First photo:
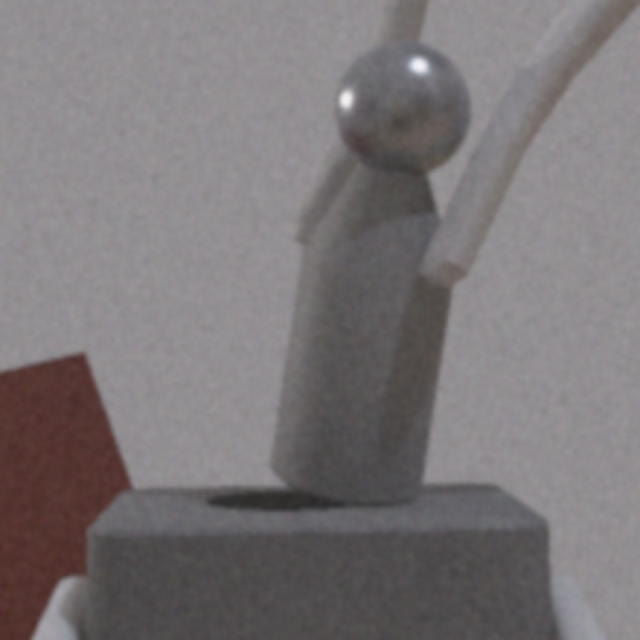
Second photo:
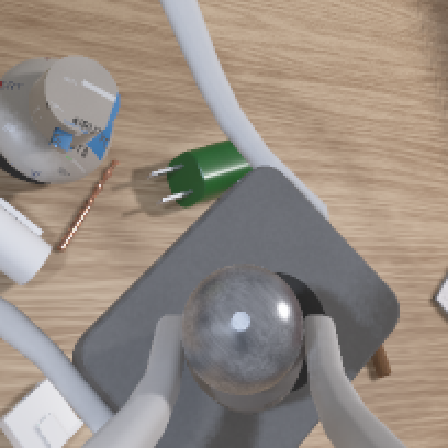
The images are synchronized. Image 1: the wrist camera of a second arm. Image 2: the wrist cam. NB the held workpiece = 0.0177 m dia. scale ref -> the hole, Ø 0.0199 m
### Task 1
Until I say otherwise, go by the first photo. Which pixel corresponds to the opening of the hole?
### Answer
x=291, y=500

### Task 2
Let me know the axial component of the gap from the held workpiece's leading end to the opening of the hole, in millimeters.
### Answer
2.3

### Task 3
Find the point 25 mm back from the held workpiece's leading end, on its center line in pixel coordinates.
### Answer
x=378, y=264

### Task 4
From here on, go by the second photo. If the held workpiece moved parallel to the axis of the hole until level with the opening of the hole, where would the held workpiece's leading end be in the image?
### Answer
x=245, y=355

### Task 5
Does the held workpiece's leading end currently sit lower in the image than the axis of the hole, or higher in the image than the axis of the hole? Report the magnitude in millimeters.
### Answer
3.8 mm lower

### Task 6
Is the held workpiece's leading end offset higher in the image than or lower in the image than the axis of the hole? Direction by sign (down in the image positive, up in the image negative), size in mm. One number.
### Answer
3.8

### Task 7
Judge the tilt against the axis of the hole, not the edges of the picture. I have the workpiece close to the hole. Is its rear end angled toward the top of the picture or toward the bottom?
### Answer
Top

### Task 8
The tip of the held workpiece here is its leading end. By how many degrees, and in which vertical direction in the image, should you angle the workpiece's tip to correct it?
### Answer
2° up

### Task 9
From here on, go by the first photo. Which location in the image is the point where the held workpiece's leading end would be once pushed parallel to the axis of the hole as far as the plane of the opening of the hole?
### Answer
x=345, y=500

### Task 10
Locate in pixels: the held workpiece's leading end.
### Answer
x=344, y=478

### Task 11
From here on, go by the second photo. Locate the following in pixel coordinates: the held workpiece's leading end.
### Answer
x=248, y=355

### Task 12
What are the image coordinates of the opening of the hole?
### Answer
x=273, y=332

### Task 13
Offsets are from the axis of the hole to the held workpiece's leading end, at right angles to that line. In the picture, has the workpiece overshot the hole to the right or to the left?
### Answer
It has overshot to the left.

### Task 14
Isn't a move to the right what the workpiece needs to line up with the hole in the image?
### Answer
Yes

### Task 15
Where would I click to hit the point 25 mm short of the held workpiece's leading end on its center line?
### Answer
x=245, y=341

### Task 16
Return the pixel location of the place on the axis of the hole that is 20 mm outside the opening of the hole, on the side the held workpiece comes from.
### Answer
x=307, y=324
